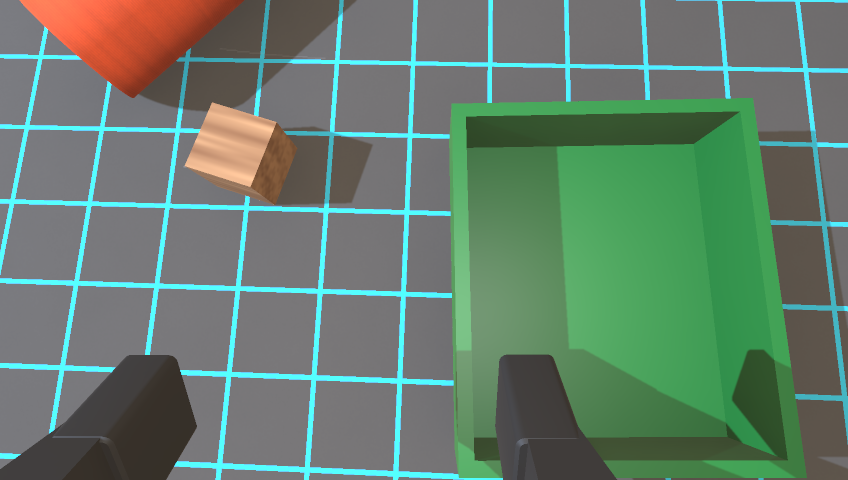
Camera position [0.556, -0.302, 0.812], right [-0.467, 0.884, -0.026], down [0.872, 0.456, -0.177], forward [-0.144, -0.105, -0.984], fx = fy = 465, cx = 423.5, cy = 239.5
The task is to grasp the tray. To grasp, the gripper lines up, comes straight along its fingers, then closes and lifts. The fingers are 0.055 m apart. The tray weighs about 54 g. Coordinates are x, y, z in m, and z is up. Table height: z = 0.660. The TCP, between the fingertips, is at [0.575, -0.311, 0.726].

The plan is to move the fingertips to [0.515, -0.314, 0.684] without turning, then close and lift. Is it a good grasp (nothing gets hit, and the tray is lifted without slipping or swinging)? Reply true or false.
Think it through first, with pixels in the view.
Open fingertips: [369, 174] and [561, 172]
Their height above the table: 0.024 m
Way in: clear.
The fingers overlap it by 0.009 m from their tips.
Width at the pads: 0.003 m
Once gripped, the pads press on it head-on.
Weight: about 54 g
Center of mass: [592, 281]
The pads can hold that.
Answer: true

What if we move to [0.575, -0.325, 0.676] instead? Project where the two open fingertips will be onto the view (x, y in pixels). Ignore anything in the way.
[239, 343] and [430, 343]
